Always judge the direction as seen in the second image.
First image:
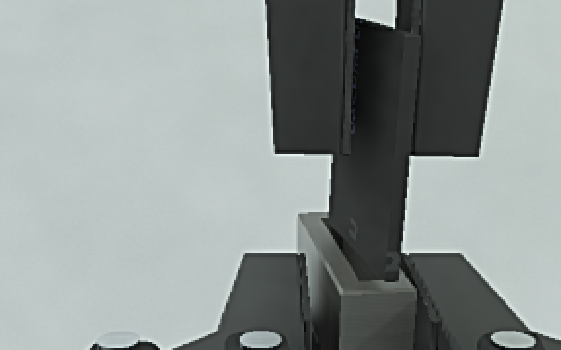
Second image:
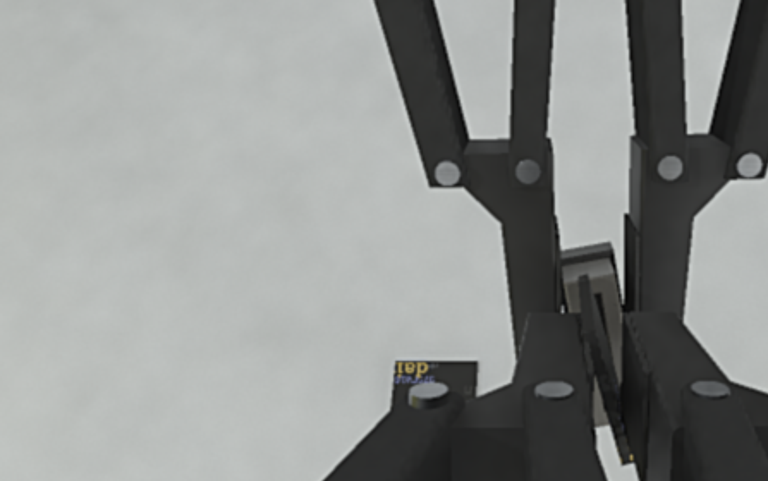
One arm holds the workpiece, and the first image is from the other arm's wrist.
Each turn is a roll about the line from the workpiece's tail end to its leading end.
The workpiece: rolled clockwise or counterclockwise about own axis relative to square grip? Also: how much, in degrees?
16 degrees counterclockwise

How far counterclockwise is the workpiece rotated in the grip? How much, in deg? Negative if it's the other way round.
+16

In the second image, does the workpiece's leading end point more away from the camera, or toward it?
away
